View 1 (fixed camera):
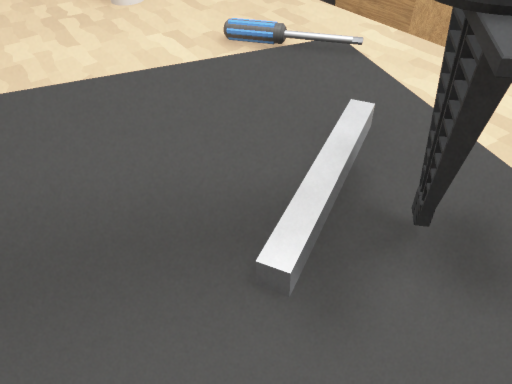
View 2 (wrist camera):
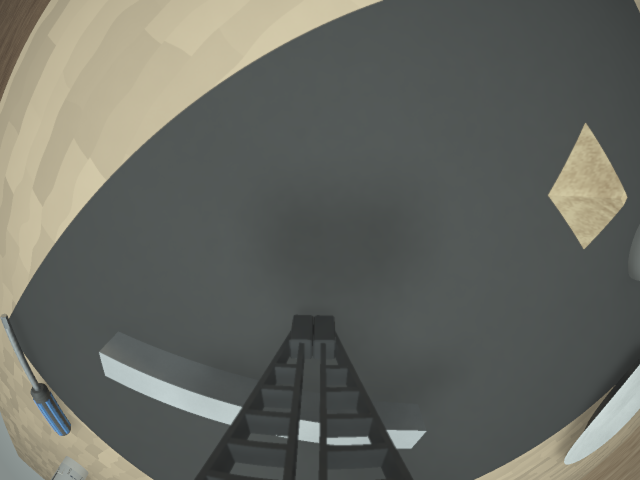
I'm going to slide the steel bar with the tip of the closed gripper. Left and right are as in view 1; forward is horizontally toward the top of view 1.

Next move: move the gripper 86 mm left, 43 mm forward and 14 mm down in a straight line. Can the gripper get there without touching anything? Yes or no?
No
